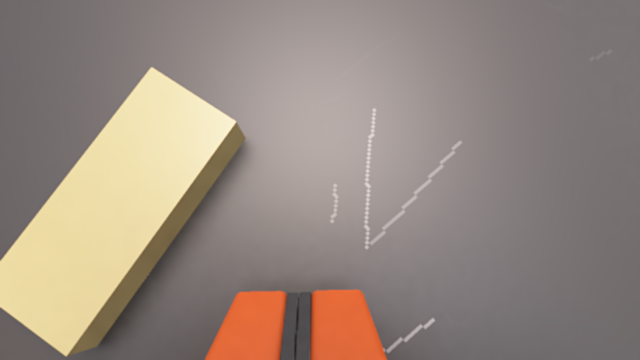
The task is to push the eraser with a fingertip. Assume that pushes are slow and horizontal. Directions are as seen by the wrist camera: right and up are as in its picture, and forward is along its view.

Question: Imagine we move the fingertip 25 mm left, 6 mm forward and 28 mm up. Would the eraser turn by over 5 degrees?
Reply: Yes

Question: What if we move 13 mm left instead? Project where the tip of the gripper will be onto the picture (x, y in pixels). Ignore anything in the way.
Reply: (232, 328)

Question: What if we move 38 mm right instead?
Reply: (507, 328)

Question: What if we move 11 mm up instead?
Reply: (300, 266)
